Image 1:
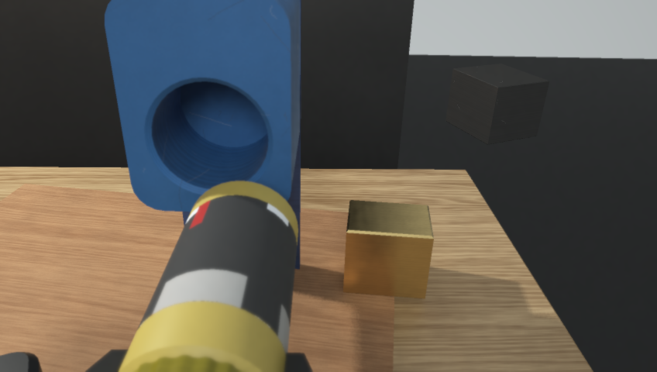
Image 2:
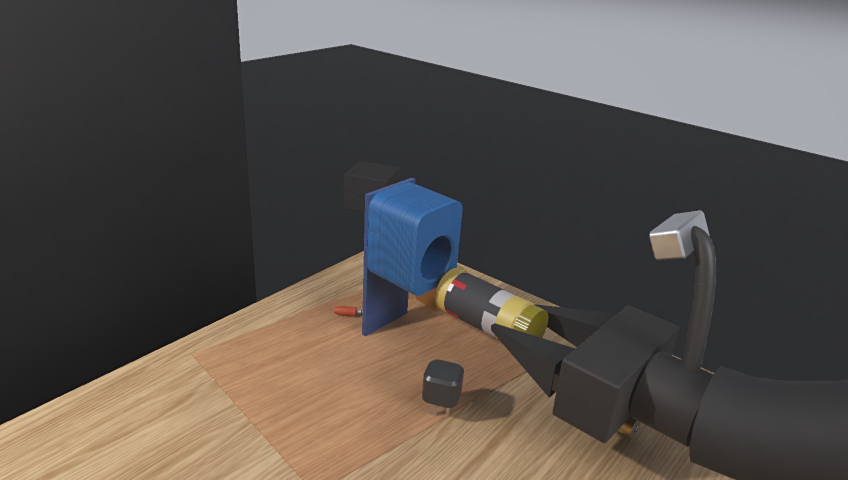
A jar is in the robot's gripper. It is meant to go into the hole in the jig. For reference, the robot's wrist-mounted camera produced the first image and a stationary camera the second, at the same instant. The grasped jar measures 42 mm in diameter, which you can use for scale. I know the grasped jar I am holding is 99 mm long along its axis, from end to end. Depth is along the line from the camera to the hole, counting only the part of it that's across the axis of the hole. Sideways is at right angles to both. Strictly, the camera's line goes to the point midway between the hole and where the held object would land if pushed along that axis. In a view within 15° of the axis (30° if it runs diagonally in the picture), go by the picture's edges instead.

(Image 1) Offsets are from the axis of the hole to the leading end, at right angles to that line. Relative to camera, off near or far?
Far

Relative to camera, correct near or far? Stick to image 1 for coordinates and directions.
Near

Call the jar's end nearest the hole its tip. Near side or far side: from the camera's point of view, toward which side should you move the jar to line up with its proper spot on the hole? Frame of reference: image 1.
Near side

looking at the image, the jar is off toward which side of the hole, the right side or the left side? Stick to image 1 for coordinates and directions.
the right side
